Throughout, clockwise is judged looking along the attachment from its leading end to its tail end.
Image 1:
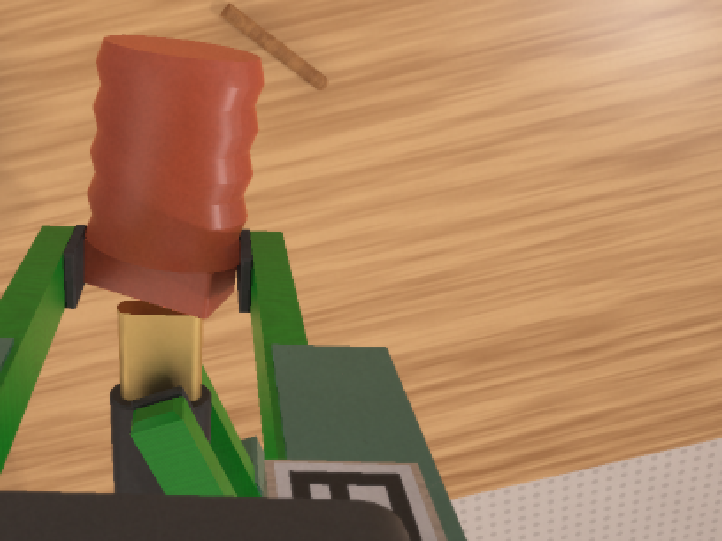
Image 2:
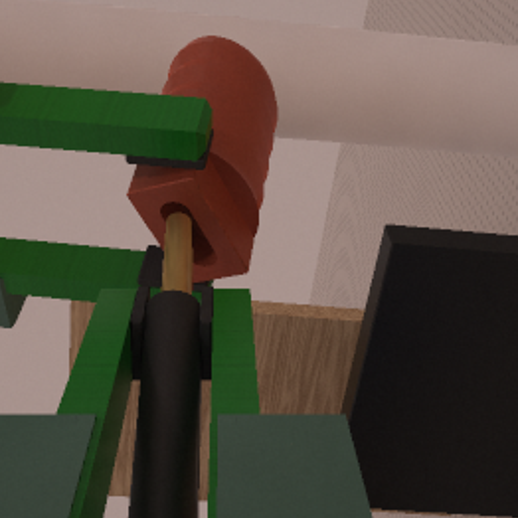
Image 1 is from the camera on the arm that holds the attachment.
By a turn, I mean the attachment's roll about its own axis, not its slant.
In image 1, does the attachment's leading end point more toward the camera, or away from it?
Away
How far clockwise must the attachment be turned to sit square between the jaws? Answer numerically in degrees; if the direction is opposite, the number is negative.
23.2
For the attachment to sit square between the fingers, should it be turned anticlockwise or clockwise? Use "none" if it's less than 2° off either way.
Clockwise
